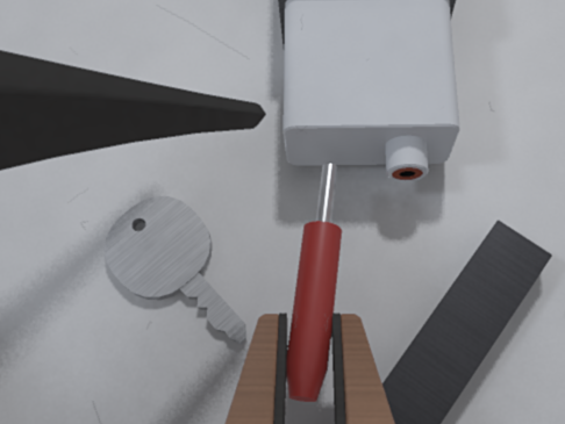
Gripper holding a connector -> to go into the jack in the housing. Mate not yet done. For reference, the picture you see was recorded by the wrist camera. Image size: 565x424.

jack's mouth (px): (407, 173)
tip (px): (330, 165)
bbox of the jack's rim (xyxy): [399, 170, 415, 177]
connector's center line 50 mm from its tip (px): (307, 358)
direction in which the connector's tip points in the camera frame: [0.12, -0.91, 0.41]
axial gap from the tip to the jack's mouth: 0.3 mm
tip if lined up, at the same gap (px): (407, 175)
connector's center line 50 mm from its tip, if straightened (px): (332, 362)
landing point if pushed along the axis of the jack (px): (330, 164)

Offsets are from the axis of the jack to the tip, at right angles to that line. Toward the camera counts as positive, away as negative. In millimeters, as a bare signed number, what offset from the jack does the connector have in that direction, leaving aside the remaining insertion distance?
7.9

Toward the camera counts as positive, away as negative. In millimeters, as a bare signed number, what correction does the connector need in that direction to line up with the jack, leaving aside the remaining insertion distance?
-7.9

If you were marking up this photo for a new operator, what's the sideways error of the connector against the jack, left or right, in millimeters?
Left, 19.9 mm

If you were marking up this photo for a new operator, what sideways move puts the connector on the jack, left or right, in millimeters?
Right, 19.9 mm

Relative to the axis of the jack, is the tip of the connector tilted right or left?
right

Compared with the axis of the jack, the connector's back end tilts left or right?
left

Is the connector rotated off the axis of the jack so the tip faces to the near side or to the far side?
far side

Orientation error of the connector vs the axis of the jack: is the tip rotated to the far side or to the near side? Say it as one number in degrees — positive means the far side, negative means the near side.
+5

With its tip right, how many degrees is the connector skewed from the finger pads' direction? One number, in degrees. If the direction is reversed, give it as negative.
+7
